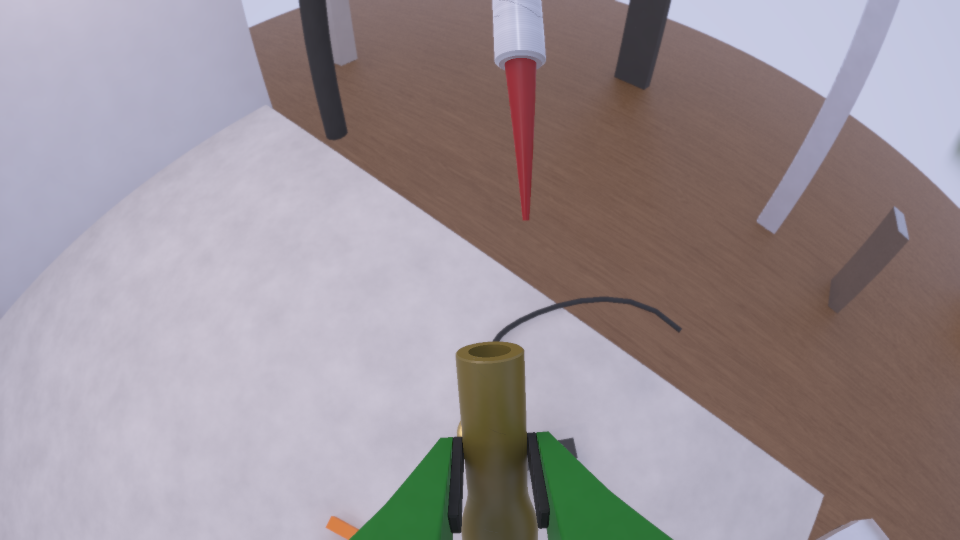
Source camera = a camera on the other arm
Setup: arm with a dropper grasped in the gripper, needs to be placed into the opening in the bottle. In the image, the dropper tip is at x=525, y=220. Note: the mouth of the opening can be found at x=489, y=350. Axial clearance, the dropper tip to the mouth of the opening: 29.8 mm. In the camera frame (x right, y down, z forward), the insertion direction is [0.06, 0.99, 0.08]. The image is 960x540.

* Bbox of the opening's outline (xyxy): [468, 344, 511, 357]
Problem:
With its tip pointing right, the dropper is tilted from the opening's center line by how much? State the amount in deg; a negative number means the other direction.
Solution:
-2.3
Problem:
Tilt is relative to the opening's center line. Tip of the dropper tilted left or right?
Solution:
Left
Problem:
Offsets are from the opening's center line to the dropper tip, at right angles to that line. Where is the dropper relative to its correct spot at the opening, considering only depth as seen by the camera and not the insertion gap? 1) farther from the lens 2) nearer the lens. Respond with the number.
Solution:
1
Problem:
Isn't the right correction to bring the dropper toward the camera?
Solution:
Yes
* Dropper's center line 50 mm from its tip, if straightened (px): x=510, y=27
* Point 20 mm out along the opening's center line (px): x=484, y=265
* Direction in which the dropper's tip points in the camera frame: [0.02, 1.00, 0.08]
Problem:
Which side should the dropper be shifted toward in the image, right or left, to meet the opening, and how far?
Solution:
Left, 10.1 mm
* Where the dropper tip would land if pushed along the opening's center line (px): x=531, y=344
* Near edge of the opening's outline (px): x=488, y=357
